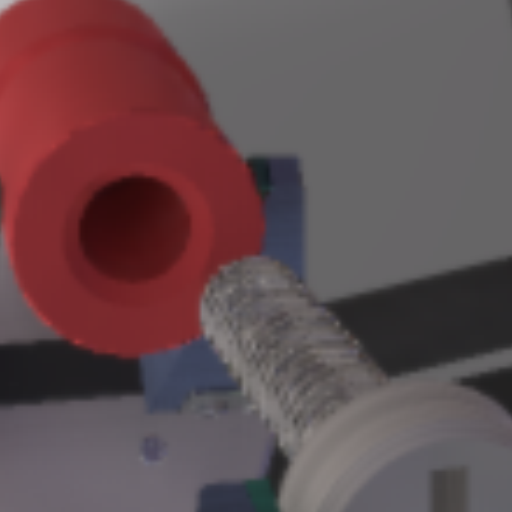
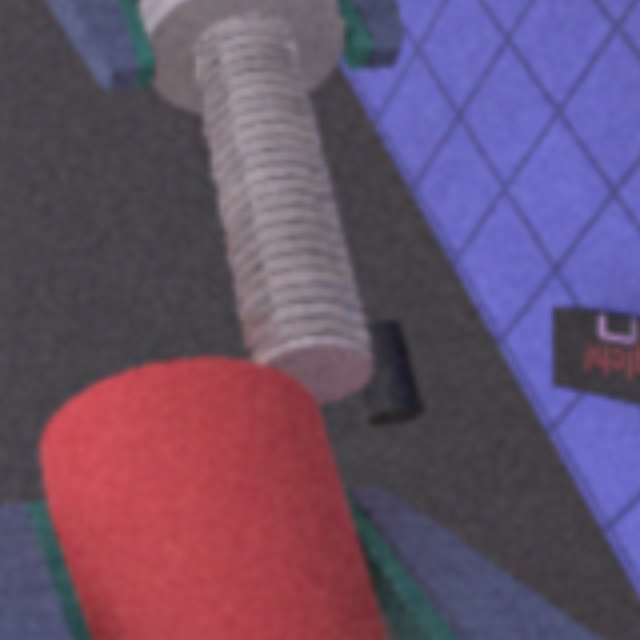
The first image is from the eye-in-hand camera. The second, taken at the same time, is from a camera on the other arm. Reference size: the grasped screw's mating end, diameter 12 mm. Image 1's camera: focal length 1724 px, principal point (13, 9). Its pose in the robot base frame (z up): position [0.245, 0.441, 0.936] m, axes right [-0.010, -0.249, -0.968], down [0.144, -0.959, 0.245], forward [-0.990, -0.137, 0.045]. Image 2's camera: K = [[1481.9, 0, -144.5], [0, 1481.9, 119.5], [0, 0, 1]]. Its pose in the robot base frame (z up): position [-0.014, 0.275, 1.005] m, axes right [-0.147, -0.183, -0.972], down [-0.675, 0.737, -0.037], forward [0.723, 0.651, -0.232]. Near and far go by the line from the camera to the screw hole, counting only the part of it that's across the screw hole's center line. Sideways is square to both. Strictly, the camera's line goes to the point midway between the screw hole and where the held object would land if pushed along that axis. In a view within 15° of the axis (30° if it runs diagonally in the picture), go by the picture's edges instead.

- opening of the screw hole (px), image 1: (138, 235)
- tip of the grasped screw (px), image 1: (250, 305)
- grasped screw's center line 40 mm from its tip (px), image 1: (389, 484)
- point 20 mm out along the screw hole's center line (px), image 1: (172, 308)
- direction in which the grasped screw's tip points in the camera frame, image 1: [-0.16, -0.22, 0.96]
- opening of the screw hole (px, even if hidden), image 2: (177, 432)
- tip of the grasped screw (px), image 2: (313, 375)
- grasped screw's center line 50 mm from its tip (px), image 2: (235, 14)
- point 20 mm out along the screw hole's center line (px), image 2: (142, 271)
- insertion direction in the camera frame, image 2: [0.05, 0.74, -0.67]
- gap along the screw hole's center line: 0.001 m
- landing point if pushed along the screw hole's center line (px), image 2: (314, 380)
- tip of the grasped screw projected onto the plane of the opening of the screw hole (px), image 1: (249, 303)
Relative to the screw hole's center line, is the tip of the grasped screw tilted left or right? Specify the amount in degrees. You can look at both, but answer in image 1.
left, 4 deg
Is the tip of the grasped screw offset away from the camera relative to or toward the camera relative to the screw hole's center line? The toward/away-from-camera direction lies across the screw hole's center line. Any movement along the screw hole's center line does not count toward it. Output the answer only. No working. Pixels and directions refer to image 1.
away
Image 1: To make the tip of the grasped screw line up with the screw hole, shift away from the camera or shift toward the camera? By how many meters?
toward, 0.013 m
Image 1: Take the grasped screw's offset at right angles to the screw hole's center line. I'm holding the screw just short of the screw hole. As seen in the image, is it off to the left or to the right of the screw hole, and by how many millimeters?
To the right, 7 mm
